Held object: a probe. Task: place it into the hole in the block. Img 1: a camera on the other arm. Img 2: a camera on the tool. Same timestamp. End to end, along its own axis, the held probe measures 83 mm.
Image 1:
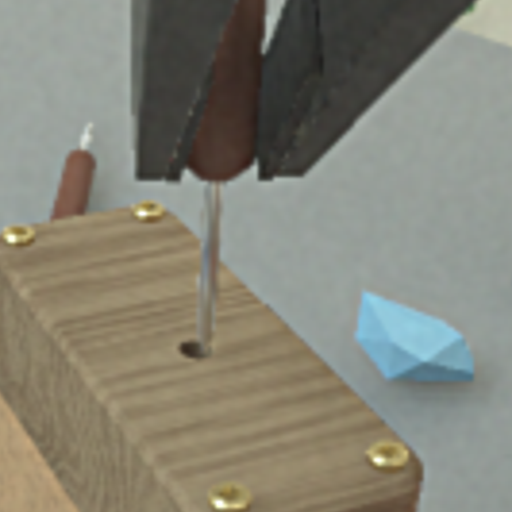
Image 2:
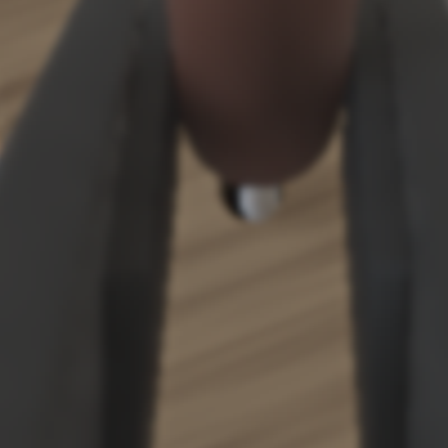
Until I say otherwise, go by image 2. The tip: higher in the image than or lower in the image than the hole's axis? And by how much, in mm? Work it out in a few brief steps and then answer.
Tip at (259, 215), hole at (251, 186)
Gap along the axis ≈ 0.5 mm
Pushed straight in, it lands at (259, 216)
Its miss has a component of 29.9 px toward the bottom of the picture
Scale that way ≈ 13.18 px/mm
Offset = 29.9 / 13.18 = 2.3 mm
Final answer: lower, 2.3 mm
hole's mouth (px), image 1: (196, 349)
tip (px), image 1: (203, 354)
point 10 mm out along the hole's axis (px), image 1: (200, 290)
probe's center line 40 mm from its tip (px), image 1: (220, 95)
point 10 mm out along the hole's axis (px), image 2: (251, 154)
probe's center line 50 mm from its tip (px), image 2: (263, 13)
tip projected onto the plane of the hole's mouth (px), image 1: (203, 357)
